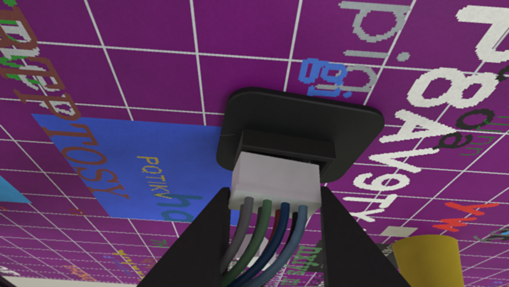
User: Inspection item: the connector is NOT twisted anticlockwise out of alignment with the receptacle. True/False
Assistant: True
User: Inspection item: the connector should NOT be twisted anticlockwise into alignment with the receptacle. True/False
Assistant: False
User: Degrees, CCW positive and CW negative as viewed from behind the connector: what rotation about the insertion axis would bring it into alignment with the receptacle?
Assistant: 3°
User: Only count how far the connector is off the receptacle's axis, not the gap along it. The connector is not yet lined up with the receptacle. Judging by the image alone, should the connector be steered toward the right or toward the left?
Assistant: Toward the right
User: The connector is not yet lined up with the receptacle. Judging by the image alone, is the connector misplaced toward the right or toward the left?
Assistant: Toward the left
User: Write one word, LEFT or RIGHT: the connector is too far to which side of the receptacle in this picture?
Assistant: LEFT
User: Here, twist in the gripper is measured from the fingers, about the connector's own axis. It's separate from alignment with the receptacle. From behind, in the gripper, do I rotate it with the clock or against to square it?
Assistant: against
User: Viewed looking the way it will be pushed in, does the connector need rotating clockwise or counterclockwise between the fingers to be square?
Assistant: counterclockwise
